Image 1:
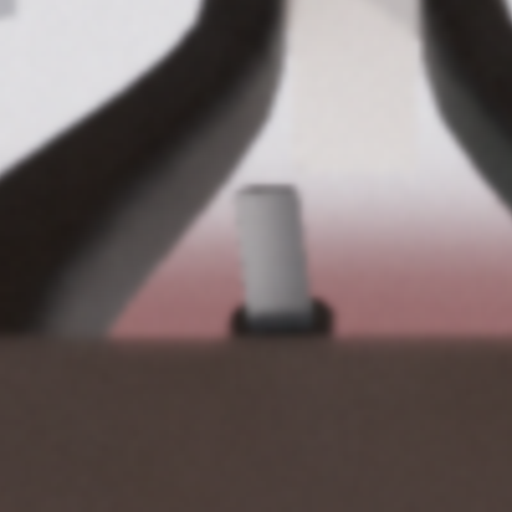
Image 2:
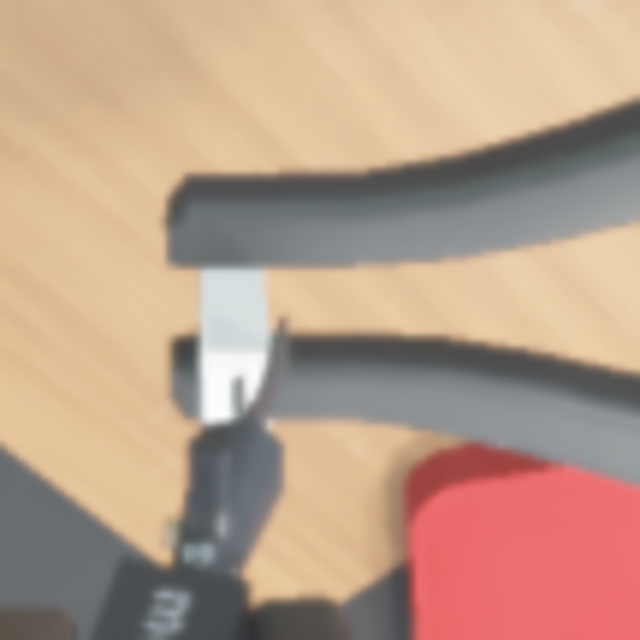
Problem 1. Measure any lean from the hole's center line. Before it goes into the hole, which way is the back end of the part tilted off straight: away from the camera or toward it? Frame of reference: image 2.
The back end is tilted 1.7° away from the camera.

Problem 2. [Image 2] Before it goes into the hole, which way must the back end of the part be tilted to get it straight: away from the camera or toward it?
The back end must be tilted 1.7° toward the camera.

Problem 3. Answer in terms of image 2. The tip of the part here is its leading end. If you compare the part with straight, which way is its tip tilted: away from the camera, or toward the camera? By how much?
Toward the camera, 1.7 degrees

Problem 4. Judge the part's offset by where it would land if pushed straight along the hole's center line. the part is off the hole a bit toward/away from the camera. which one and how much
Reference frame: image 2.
toward, 7.4 mm

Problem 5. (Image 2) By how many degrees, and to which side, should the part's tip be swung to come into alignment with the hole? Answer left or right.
16.9 degrees, left

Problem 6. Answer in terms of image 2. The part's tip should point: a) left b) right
a

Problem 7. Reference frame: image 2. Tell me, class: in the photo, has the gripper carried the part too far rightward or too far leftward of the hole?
It has carried it too far rightward.
